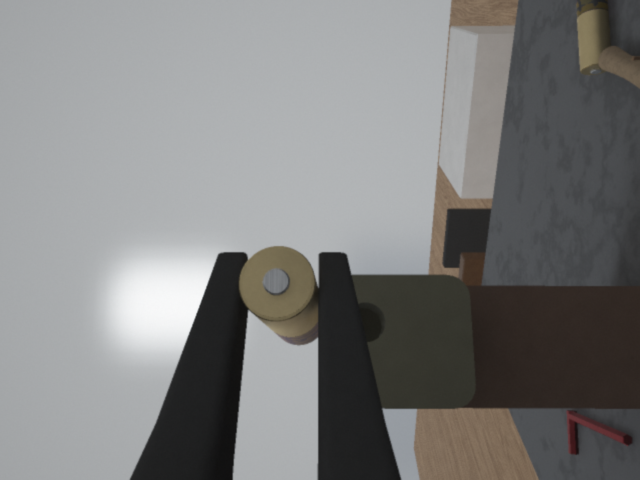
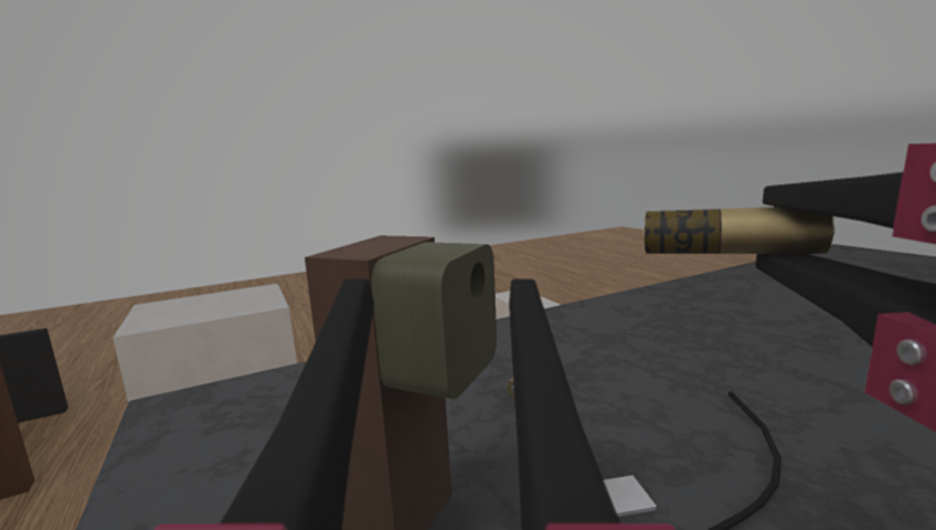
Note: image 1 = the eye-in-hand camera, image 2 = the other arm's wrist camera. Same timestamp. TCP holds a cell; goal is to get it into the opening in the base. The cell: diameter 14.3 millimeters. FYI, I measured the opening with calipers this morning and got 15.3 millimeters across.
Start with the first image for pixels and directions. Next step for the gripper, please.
Swing the cell's tail end 2 degrees right, pivoting on its tip. Shift the cell 22 mm right and 6 mm up in the image. Then guide it straight in.
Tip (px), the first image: (299, 318)
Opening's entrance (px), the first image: (365, 322)
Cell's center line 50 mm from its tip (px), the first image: (276, 282)
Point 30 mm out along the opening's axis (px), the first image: (371, 312)
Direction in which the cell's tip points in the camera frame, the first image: [0.05, 0.27, 0.96]
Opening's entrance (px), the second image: (477, 280)
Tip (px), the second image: (645, 232)
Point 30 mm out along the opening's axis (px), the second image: (549, 285)
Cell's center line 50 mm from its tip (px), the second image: (827, 229)
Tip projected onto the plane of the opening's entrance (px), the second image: (469, 229)
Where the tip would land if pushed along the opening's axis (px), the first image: (307, 338)

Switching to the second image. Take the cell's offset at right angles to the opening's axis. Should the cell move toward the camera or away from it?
away

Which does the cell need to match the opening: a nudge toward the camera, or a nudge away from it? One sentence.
It needs a nudge away from the camera.
